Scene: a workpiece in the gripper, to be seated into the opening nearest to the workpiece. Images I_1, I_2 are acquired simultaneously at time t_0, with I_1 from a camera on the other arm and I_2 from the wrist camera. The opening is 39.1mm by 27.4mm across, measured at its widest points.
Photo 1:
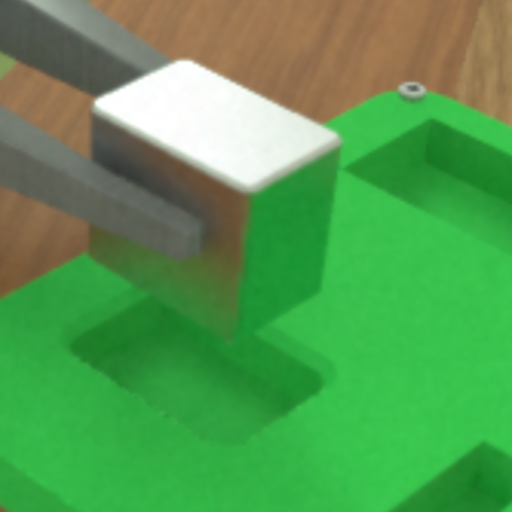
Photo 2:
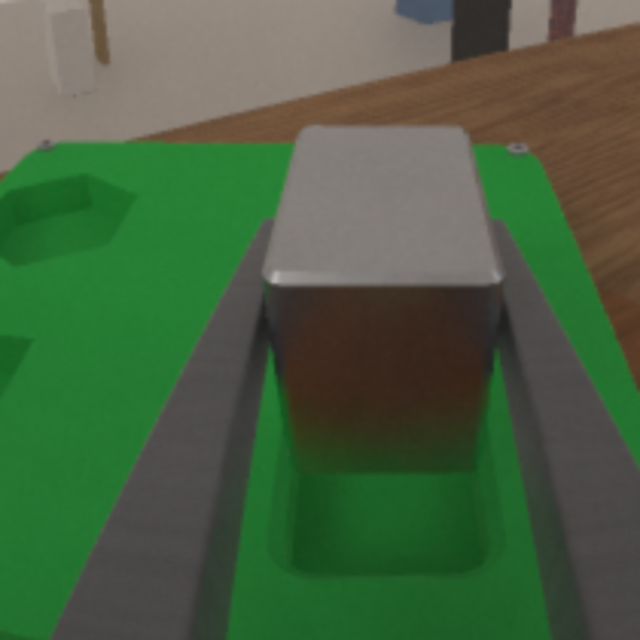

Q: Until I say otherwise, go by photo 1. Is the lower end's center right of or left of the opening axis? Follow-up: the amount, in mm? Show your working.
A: Lower end at (202, 275), opening at (196, 354)
Gap along the axis ≈ 16.5 mm
Pushed straight in, it lands at (196, 354)
Its miss has a component of 0.0 px right
Scale that way ≈ 5.84 px/mm
Offset = 0.0 / 5.84 = 0.0 mm
So: 0.0 mm

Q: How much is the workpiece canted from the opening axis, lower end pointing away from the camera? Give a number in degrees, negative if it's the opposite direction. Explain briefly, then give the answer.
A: If it were straight, the workpiece would be seen about 55° from end-on
It's seen about 55° from end-on
Its upper end leans 55 - 55 = 0°
So: 0
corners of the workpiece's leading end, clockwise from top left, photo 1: (90, 258), (175, 212), (318, 292), (233, 344)
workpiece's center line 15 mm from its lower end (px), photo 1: (209, 197)
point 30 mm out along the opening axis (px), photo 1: (208, 205)
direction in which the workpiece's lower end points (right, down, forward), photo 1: [-0.01, 0.71, 0.70]
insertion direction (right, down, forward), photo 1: [-0.01, 0.71, 0.70]
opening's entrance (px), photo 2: (384, 455)
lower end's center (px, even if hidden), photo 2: (384, 377)
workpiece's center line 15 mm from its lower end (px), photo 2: (383, 287)
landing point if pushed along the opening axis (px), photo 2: (384, 455)
